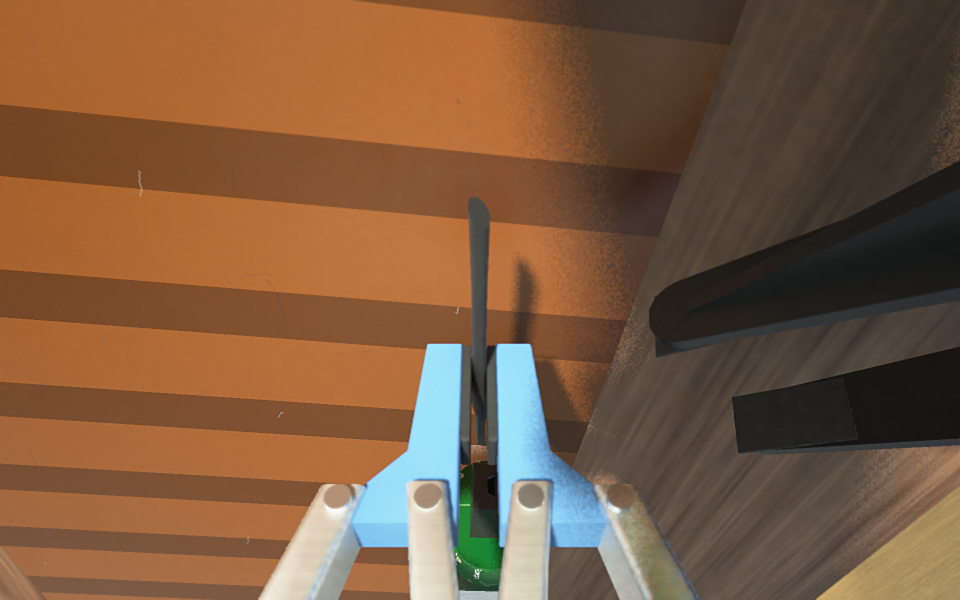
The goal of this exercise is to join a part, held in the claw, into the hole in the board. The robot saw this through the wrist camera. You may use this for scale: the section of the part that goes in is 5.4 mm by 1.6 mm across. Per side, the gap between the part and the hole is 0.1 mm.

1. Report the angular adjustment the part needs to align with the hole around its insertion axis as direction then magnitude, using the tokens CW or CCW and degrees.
CW 12
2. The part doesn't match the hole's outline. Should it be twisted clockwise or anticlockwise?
clockwise
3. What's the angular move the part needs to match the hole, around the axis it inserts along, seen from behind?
12 degrees clockwise
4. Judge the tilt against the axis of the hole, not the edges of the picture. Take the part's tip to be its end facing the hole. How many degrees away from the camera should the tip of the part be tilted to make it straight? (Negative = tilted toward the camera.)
-4°
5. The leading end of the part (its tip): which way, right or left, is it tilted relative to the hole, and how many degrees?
Right, 3°
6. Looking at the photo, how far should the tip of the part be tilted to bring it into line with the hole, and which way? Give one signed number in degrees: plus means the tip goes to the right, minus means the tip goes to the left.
-3°
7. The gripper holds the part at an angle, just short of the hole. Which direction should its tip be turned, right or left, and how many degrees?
Left, 3 degrees
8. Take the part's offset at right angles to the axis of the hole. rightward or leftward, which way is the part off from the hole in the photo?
leftward
